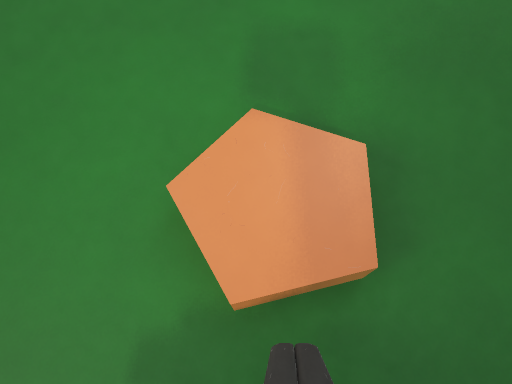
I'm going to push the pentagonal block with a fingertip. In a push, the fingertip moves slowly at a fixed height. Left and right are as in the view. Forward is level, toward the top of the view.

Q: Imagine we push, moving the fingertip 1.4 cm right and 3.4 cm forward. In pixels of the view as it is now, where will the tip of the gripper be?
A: (331, 237)

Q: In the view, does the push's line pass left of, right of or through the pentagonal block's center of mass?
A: Right of it

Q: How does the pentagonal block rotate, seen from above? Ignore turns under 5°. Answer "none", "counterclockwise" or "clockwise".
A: counterclockwise

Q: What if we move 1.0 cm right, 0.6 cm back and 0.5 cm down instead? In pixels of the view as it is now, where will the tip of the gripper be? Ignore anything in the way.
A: (327, 373)

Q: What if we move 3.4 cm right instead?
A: (411, 349)

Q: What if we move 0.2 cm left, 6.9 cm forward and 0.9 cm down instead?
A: (278, 162)

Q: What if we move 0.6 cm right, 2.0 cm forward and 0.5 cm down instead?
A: (308, 281)
